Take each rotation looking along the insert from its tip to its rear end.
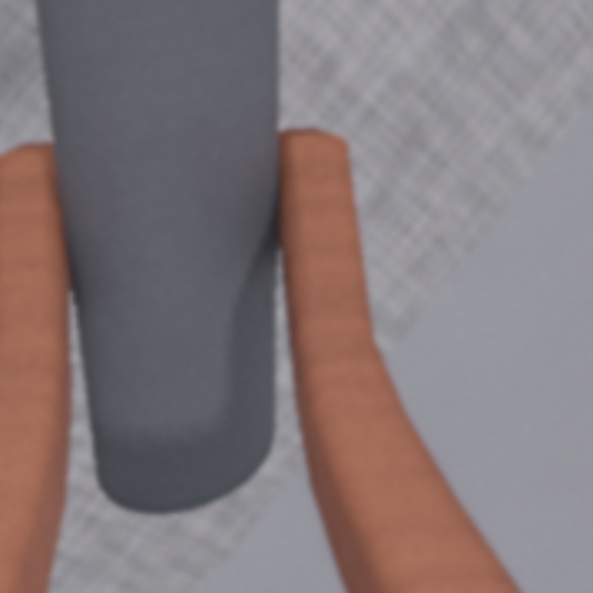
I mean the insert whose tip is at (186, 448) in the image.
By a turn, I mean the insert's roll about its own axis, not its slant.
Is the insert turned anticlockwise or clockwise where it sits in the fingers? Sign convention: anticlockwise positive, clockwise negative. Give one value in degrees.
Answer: -26

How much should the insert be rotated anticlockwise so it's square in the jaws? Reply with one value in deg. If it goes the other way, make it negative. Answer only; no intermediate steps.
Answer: 26
